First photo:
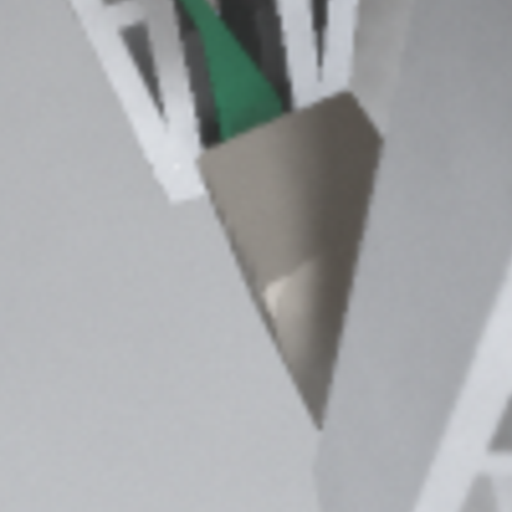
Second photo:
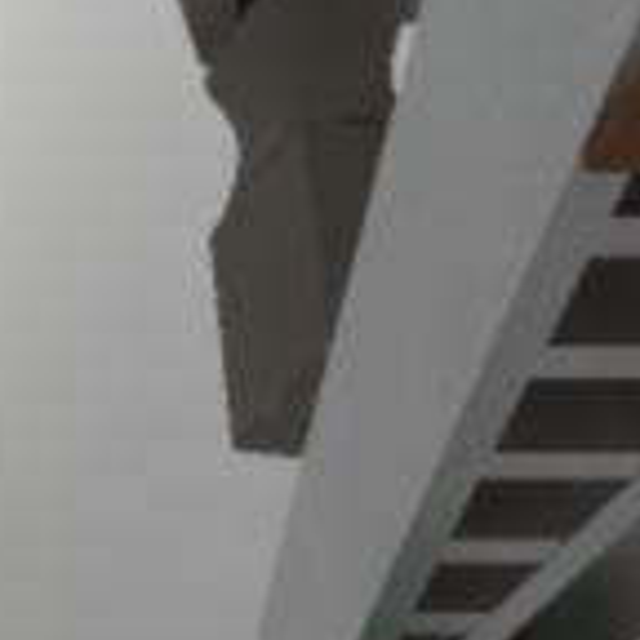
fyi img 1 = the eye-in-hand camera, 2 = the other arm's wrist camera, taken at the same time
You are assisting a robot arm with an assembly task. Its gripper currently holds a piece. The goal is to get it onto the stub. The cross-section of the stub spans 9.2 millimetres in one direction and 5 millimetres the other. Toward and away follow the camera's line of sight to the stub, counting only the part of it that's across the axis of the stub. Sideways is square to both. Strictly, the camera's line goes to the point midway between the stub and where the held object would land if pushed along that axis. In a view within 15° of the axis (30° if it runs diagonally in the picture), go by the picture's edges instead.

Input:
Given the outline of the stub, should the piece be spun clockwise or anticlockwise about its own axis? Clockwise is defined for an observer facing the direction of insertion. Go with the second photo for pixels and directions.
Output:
clockwise
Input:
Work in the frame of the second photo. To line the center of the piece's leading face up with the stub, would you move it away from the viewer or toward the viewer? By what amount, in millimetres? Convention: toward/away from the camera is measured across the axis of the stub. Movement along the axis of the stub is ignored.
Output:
away, 0.1 mm
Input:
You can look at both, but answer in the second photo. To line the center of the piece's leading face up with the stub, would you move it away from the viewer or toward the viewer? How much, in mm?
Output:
away, 0.1 mm
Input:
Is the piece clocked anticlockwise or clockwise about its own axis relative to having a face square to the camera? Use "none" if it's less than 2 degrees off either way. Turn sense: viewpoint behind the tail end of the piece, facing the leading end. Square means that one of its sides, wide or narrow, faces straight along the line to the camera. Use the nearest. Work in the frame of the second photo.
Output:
anticlockwise
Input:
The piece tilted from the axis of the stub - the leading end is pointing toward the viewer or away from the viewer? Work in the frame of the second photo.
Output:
toward
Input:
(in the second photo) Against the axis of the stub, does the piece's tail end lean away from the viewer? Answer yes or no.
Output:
yes
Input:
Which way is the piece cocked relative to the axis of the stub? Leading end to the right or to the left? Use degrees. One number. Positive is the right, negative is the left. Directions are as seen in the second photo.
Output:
-1
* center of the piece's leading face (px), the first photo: (301, 201)
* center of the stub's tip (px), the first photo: (262, 145)
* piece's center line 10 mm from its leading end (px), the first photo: (333, 255)
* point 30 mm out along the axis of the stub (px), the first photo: (365, 293)
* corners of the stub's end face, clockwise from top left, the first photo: (227, 113), (279, 95), (296, 177), (244, 194)
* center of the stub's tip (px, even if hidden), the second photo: (373, 538)
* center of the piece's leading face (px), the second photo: (354, 410)
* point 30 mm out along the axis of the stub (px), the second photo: (326, 240)
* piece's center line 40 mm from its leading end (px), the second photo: (304, 49)
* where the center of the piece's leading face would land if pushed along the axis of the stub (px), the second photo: (373, 537)
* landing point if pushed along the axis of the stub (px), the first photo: (261, 144)
